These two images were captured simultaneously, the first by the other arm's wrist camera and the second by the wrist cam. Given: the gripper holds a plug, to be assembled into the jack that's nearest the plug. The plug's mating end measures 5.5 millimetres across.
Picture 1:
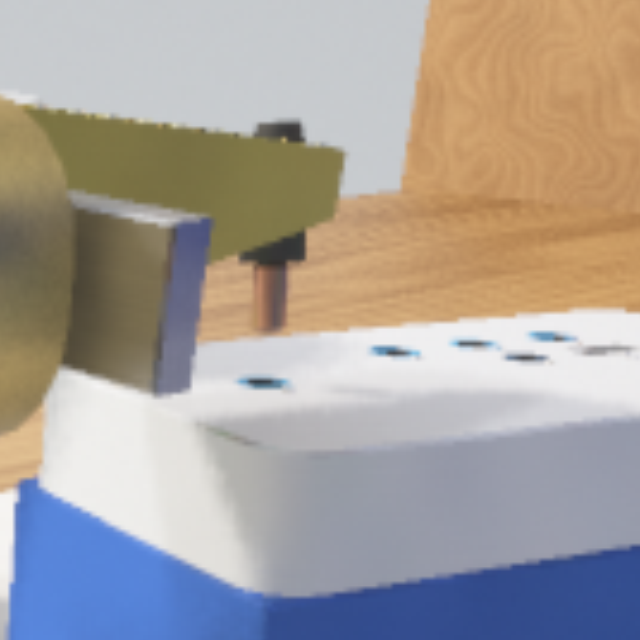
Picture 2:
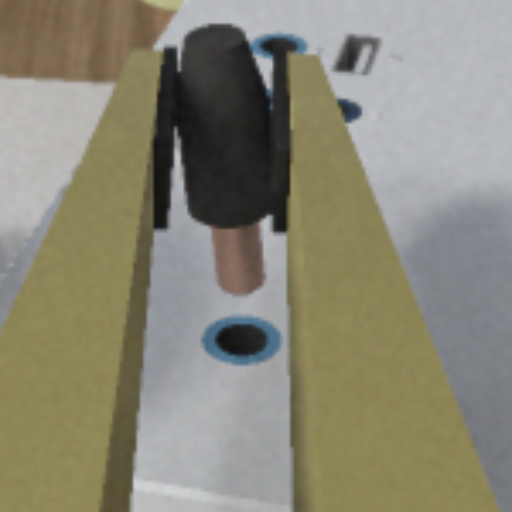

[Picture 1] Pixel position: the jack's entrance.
(264, 383)
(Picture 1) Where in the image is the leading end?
(268, 333)
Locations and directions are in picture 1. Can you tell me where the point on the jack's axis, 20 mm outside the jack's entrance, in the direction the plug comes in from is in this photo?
(280, 255)
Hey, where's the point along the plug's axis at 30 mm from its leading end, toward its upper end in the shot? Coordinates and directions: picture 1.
(278, 131)
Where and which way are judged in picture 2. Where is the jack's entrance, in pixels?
(241, 340)
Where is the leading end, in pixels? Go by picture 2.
(242, 285)
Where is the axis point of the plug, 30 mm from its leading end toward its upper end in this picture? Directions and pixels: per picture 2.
(215, 48)
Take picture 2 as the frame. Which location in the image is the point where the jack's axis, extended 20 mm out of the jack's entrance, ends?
(241, 191)
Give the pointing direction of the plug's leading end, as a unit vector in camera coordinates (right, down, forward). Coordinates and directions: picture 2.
[0.10, 0.90, 0.42]
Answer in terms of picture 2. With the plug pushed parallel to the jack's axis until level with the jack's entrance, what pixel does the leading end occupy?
(242, 344)
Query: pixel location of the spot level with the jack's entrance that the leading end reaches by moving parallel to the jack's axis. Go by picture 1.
(261, 384)
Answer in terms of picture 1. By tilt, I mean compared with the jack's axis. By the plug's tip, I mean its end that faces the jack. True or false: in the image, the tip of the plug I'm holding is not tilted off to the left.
True
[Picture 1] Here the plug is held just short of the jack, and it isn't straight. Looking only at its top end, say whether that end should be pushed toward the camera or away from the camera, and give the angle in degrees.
Toward the camera, 3°
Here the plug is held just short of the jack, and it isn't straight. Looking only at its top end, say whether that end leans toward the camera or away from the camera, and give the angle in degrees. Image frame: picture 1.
Away from the camera, 3°
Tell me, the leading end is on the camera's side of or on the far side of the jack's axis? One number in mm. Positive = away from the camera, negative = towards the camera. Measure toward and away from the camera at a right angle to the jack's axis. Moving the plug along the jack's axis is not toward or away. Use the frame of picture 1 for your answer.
-1
